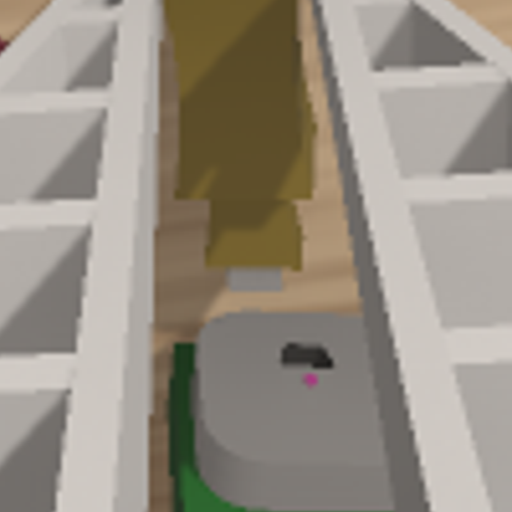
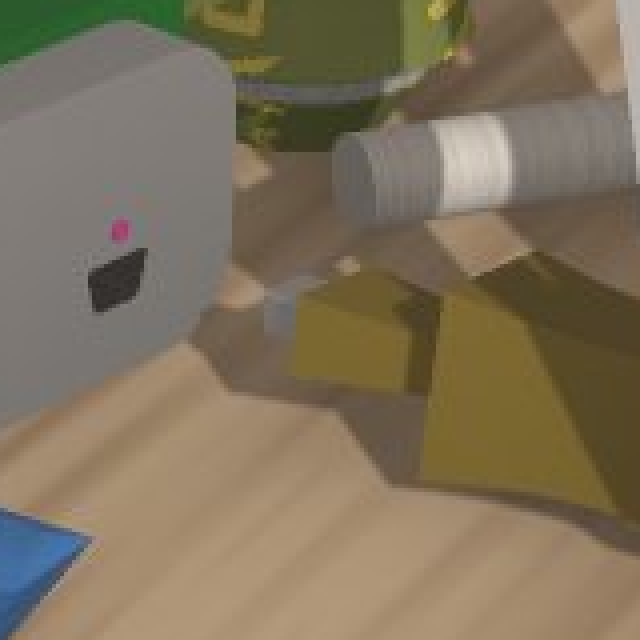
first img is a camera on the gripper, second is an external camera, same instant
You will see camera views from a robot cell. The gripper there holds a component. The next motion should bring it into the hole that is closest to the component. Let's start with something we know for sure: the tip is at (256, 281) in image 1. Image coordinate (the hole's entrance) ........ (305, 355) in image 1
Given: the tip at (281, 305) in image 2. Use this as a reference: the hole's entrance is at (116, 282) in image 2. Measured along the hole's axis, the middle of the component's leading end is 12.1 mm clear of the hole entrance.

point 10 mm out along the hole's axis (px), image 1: (314, 299)
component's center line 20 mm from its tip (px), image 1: (248, 162)
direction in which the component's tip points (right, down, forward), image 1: [0.07, 0.90, 0.42]
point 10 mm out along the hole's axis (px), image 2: (202, 317)
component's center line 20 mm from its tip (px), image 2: (477, 362)
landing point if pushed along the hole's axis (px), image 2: (178, 263)
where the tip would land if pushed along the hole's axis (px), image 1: (247, 349)
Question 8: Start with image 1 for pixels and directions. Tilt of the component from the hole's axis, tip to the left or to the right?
right
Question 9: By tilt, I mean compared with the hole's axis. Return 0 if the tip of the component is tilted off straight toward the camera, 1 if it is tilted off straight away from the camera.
1
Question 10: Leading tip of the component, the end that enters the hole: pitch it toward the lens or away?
Toward the lens
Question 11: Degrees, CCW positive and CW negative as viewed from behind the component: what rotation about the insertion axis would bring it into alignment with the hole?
9°
